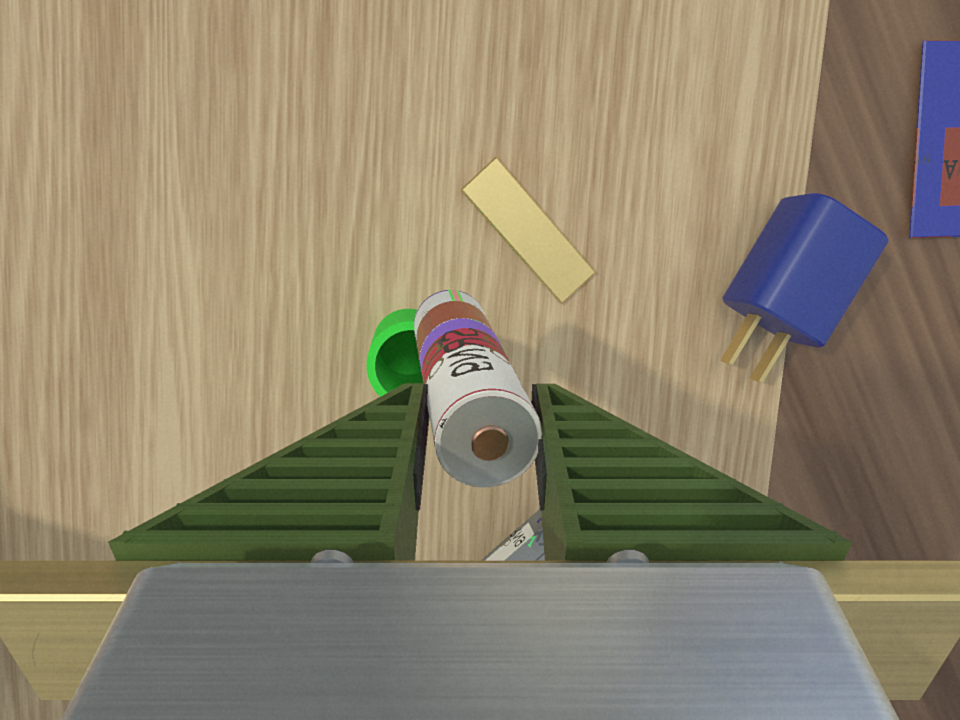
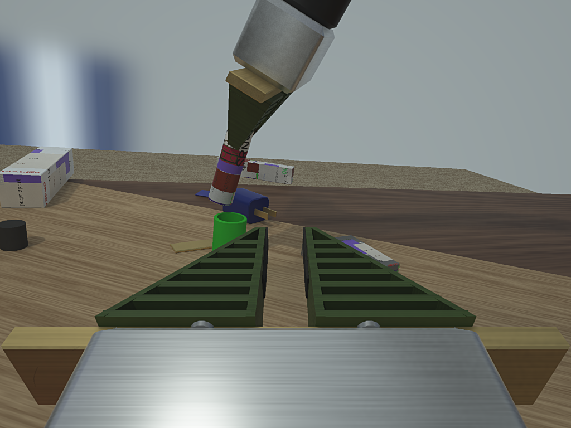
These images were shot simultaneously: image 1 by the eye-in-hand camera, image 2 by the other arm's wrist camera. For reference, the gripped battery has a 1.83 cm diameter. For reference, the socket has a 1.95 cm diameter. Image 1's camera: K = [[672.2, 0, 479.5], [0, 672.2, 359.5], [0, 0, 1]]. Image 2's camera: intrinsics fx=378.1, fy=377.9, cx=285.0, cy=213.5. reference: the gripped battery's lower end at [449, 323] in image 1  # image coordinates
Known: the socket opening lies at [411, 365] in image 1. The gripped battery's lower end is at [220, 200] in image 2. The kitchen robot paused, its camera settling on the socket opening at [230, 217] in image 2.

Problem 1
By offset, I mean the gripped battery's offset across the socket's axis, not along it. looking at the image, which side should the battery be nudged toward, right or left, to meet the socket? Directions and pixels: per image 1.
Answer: left

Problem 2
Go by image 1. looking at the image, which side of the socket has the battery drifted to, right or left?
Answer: right

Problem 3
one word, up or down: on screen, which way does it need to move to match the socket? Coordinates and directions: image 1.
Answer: down

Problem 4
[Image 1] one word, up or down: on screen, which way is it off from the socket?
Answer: up

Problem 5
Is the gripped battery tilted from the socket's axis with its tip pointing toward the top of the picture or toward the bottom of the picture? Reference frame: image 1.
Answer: up

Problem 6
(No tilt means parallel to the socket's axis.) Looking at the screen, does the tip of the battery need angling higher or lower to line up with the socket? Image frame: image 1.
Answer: Lower

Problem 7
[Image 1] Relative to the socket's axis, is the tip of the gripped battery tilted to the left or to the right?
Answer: left

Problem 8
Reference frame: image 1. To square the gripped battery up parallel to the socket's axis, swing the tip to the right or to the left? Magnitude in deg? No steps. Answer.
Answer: 2° right
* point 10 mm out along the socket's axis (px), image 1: [412, 372]
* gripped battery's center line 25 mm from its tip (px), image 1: [461, 357]
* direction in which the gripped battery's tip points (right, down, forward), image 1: [-0.14, -0.35, 0.92]
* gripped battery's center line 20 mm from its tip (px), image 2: [227, 176]
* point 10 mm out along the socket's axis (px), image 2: [231, 204]
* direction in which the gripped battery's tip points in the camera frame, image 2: [-0.32, 0.89, 0.32]
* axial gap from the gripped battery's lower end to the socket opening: 8.0 mm
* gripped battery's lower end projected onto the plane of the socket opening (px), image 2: [219, 210]
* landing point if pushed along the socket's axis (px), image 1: [447, 320]
